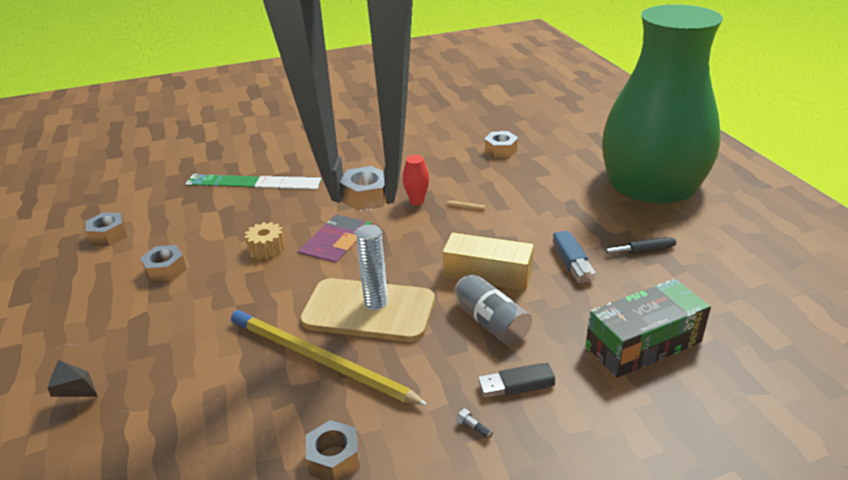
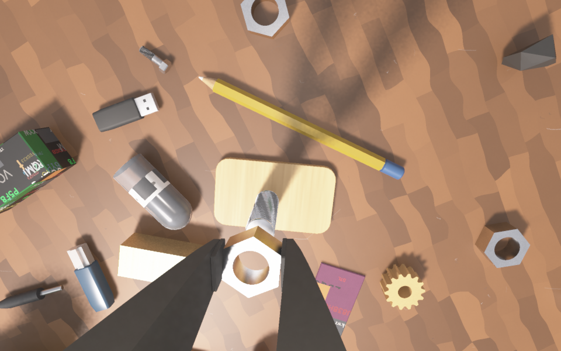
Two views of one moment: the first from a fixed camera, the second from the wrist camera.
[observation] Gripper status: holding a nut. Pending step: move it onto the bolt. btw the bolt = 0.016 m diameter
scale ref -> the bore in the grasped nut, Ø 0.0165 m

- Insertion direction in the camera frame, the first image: [0.04, 0.82, 0.57]
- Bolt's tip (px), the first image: (368, 231)
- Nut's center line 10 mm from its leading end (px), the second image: (252, 264)
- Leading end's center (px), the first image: (365, 198)
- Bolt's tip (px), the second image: (259, 232)
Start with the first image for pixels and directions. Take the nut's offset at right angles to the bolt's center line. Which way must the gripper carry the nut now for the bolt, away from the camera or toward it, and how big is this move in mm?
Toward the camera, 2 mm.
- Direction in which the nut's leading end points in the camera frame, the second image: [0.08, -0.23, 0.97]
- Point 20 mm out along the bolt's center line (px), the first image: (365, 203)
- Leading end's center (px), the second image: (255, 254)
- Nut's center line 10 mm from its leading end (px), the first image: (364, 183)
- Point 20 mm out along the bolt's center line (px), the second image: (255, 248)
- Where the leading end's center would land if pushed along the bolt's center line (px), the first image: (368, 229)
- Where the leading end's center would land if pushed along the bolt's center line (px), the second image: (259, 236)
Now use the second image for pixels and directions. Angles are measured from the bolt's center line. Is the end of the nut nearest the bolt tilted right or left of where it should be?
right
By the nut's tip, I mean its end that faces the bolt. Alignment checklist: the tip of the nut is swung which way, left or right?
right
